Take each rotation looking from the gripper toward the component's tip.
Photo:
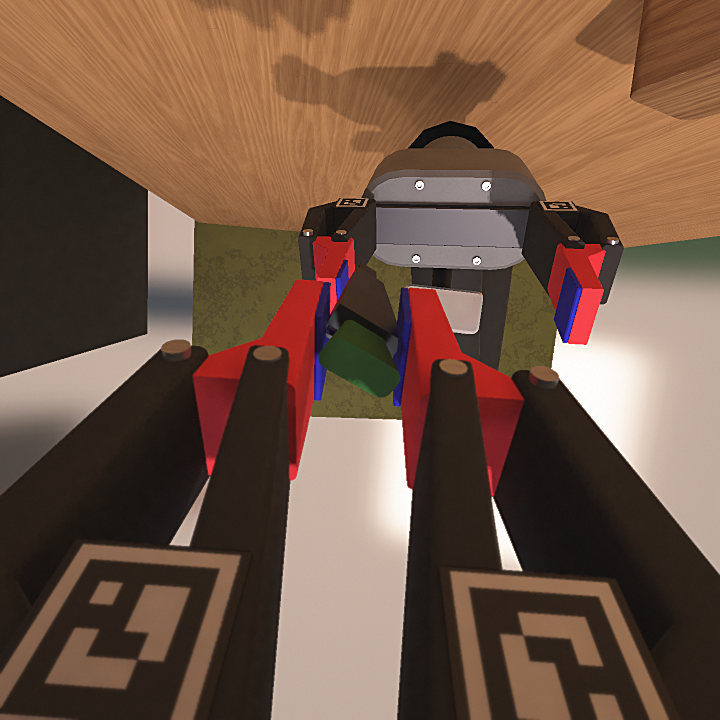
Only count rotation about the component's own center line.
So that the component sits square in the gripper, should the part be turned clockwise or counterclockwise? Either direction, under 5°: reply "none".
counterclockwise

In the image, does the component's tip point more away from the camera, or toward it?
away

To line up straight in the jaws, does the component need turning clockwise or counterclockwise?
counterclockwise
